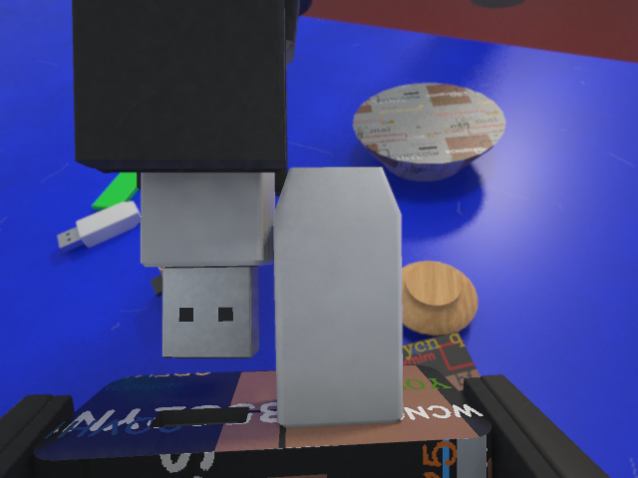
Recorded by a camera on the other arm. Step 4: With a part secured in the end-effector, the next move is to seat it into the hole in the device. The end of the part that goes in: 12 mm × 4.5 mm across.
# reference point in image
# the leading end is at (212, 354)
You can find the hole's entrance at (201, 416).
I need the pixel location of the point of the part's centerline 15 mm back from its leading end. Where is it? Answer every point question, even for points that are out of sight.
(212, 243)

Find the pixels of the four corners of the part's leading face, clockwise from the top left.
(161, 358), (176, 351), (259, 351), (251, 359)

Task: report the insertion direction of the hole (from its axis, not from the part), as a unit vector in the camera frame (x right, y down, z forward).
[0.02, 1.00, 0.03]

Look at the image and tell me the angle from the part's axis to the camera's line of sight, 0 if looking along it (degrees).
78

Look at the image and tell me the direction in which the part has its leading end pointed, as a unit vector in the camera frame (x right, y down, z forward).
[0.02, 1.00, -0.06]

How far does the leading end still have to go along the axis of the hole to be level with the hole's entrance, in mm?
8 mm

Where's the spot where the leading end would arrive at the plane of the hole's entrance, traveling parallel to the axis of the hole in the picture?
(213, 413)

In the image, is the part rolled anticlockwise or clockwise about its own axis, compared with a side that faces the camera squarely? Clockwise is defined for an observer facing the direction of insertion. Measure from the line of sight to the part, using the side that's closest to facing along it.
Clockwise

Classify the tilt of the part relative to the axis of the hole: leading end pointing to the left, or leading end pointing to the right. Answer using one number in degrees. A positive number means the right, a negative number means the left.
-1

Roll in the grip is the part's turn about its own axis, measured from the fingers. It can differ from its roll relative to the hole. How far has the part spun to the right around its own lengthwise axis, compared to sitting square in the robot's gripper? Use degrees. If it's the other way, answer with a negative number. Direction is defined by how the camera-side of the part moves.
-9

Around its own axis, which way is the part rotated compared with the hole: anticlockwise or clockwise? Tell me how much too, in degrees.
9° clockwise

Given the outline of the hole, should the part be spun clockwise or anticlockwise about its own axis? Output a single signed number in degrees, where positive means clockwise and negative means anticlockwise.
-9

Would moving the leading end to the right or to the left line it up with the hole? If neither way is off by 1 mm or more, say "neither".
Left

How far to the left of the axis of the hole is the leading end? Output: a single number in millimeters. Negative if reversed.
-2

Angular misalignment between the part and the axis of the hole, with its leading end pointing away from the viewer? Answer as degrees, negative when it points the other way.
-5

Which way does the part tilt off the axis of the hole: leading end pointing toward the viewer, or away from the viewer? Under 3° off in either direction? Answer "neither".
Toward
